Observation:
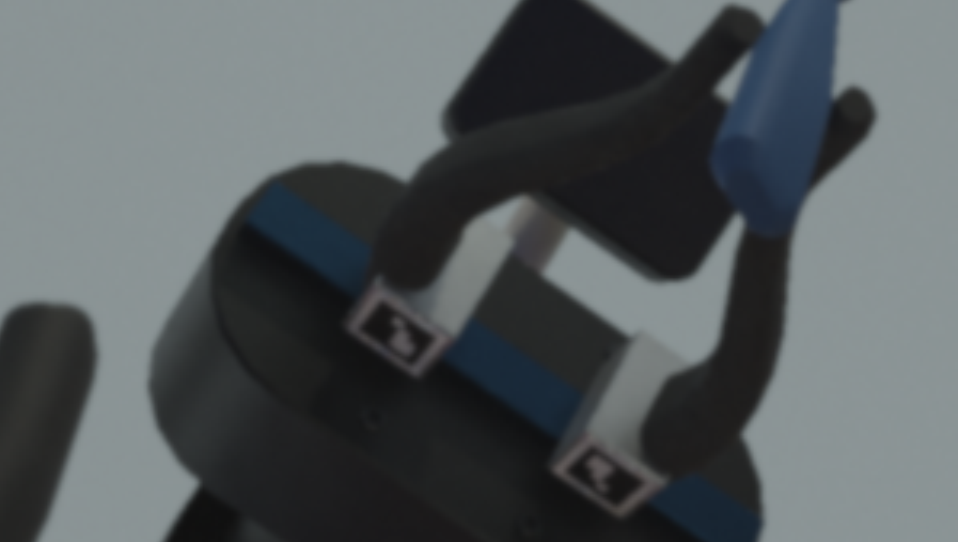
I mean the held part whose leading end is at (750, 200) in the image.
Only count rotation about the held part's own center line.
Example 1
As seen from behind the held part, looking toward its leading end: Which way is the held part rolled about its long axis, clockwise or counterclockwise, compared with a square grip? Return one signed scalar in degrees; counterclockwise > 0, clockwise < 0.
24
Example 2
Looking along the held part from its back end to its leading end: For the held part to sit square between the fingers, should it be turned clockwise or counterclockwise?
Clockwise
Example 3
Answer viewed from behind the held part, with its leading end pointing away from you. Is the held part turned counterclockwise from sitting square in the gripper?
Yes
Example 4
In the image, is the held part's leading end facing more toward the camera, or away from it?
Toward
